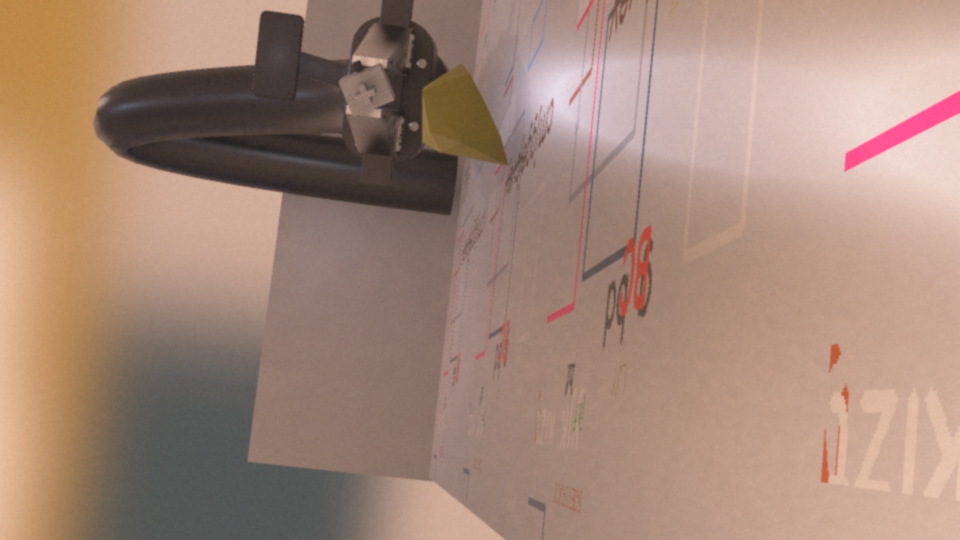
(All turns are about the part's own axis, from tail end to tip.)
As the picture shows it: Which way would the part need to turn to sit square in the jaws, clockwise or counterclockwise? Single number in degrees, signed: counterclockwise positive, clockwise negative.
-29.5

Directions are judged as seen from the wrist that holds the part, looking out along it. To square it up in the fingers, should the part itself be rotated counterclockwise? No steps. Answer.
yes

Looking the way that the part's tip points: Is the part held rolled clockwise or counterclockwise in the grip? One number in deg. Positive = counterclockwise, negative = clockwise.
-29.5

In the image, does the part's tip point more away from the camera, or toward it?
toward
